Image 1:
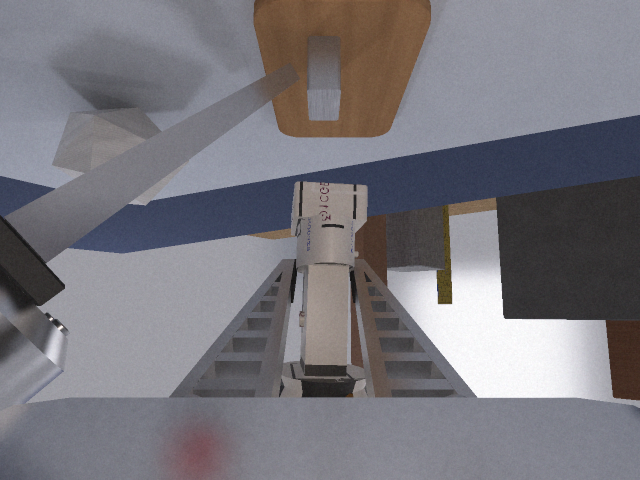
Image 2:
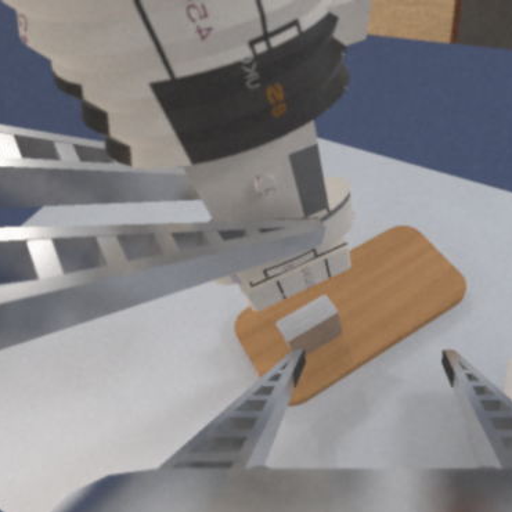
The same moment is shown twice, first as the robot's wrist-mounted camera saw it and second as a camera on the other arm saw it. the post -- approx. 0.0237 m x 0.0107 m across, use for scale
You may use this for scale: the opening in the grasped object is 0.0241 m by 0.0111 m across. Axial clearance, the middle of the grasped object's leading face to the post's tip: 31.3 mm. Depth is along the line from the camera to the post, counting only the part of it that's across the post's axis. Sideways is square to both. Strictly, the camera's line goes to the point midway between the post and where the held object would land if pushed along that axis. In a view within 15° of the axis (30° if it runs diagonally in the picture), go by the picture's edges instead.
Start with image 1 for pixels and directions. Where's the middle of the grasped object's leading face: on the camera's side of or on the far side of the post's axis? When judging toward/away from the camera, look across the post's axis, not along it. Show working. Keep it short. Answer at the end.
Image 1: leading end at [326, 197], post at [323, 106]
Image 2: leading end at [291, 266], post at [306, 317]
Let g be the gap along the axis, d the offset away from image 1's camera, and s the offset to the right in image 1
s ≈ 0.7 mm
In image 1 it looks 29.0 mm out along the axis: 0.9 g + 0.43 d = 29.0
In image 2 it looks 1.4 mm across the axis (right is positive): 0.98 d - 0.21 s = 1.4
Solving: g = 31.5 mm, d = 1.6 mm
Final answer: far side
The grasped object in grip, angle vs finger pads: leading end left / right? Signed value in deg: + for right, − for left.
2
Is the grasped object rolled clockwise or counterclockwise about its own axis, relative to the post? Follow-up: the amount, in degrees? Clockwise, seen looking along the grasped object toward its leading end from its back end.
clockwise, 5°
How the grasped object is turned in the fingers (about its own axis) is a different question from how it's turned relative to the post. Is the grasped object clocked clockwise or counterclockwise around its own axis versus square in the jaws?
clockwise
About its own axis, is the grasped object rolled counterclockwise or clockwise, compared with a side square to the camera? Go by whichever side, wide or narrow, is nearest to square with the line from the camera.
clockwise
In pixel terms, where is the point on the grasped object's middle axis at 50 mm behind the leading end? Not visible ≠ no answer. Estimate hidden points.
[321, 352]
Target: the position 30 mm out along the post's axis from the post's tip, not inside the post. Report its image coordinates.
[323, 192]
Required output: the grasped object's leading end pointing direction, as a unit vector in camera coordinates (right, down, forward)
[0.03, -0.99, 0.16]
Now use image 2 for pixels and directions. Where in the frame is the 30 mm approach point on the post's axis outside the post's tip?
[289, 272]
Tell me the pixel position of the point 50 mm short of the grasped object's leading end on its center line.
[241, 129]
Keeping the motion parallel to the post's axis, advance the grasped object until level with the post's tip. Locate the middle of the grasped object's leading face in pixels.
[309, 314]
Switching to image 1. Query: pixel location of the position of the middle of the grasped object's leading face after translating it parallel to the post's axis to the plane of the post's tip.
[326, 108]
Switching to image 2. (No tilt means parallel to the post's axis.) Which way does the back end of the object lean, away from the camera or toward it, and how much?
Toward the camera, 2 degrees.
